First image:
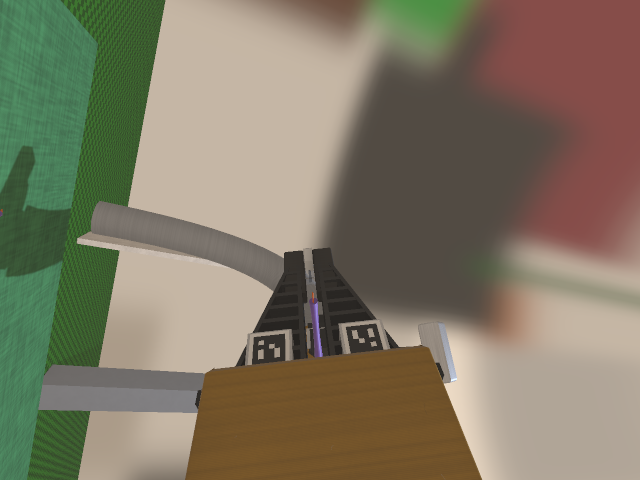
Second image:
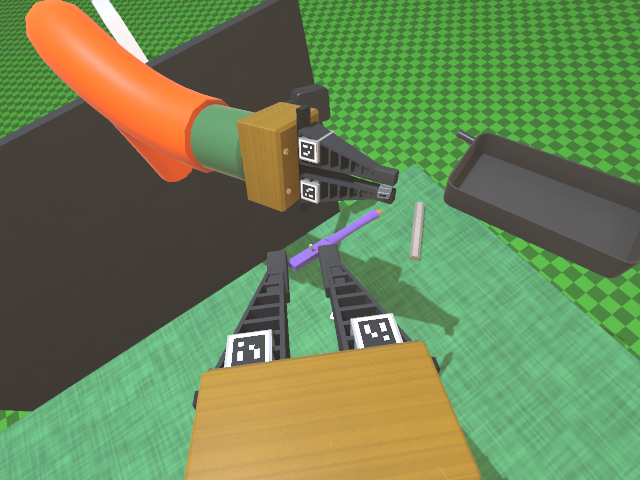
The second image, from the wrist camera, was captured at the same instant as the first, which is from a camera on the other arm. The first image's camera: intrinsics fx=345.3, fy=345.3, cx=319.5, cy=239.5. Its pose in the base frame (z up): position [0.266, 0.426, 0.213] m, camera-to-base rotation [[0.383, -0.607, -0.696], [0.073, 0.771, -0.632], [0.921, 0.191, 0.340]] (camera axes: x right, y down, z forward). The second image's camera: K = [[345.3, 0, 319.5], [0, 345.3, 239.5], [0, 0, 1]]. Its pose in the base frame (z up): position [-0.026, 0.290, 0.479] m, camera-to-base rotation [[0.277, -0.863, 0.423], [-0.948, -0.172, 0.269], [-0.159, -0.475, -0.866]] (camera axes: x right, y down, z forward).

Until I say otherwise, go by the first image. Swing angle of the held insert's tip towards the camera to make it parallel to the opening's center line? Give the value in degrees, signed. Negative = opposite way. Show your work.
Tip at (312, 293)
30 mm back along its center line: (316, 333)
If it were straight, that would be at (315, 316)
The difference has a component of 19.2 px towards the camera
At about 1.4 px/mm, that's 19.2 / 1.4 = 13.7 mm
Its rear end leans asin(13.7 / 30) = 27° that way, so its tip points away from the camera
Answer: 27
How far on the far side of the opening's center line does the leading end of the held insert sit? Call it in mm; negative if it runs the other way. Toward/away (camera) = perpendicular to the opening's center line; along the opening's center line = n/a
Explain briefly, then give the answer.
The first image: tip at (312, 293), opening at (310, 278)
The second image: tip at (380, 210), opening at (382, 195)
Let g be the gap along the axis, d the offset away from the first image's camera, and s the offset to the right in the first image
s ≈ 0.3 mm
In the first image it looks 9.4 mm out along the axis: 0.54 g - 0.84 d = 9.4
In the second image it looks 1.6 mm across the axis (right is positive): 0.98 d - 0.19 s = 1.6
Solving: g = 20.0 mm, d = 1.7 mm
Answer: 1.7
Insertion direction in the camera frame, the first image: [-0.04, -0.63, -0.77]
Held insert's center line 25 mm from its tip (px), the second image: (354, 226)
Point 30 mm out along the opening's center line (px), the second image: (374, 219)
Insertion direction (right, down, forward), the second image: [0.32, -0.58, 0.75]
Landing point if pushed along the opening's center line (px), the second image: (385, 195)
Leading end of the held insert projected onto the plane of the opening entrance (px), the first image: (310, 276)
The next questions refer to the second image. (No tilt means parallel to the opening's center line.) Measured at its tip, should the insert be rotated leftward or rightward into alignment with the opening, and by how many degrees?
Leftward, 27°
